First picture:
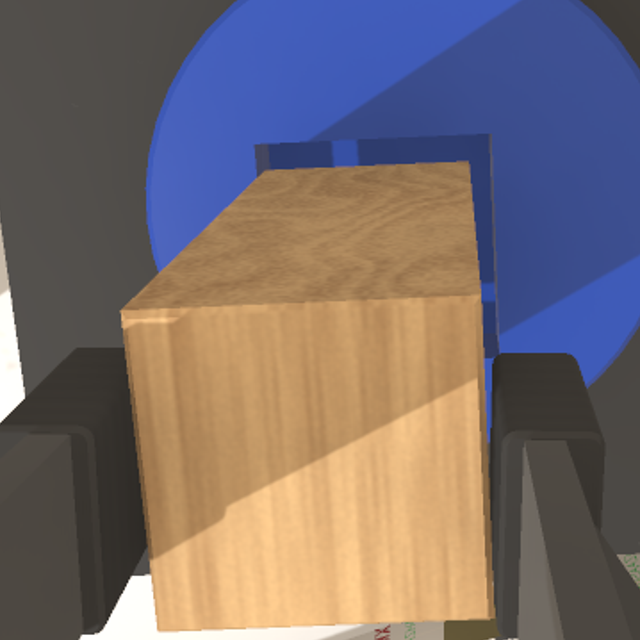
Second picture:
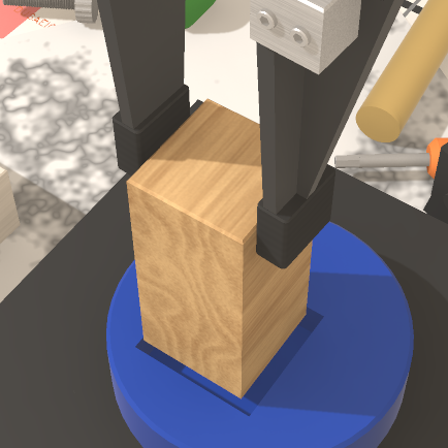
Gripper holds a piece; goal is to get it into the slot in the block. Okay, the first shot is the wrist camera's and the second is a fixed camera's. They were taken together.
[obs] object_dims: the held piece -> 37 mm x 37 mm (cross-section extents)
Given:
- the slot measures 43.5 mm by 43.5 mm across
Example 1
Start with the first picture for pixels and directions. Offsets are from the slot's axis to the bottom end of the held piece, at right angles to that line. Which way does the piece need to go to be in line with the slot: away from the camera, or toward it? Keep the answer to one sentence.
It needs to go toward the camera.

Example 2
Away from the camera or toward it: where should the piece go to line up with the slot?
Toward it

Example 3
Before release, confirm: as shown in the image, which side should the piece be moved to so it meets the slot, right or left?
Right

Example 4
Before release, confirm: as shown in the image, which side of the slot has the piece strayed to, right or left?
Left

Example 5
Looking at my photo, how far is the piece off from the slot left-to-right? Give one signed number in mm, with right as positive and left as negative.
-0.7 mm

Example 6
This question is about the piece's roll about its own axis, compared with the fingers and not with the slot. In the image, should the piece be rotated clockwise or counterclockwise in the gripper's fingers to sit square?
clockwise
